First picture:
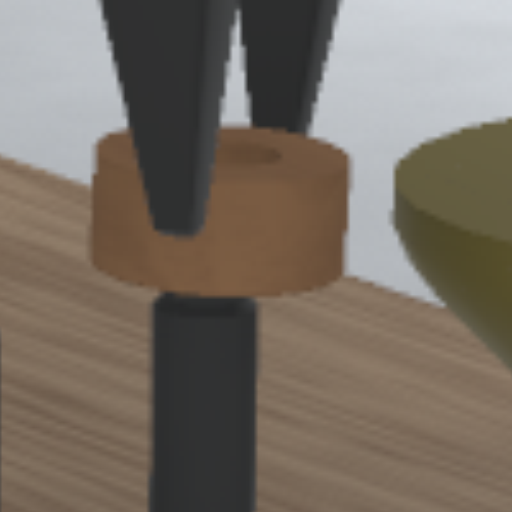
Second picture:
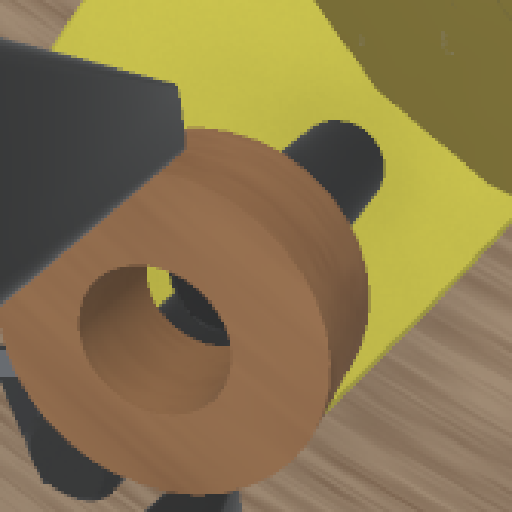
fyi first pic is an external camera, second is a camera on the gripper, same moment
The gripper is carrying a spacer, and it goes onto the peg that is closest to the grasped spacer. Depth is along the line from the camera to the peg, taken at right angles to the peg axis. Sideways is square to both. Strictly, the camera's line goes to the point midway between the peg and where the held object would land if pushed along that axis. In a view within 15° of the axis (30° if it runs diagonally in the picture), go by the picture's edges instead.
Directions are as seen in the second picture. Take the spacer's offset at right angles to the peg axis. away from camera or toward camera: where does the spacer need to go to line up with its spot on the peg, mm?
away from camera, 1.7 mm

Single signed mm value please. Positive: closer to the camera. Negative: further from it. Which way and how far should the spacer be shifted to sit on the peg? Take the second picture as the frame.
-1.7

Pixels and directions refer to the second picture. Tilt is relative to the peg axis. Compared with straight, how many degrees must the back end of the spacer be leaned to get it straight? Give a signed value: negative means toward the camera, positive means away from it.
+2°
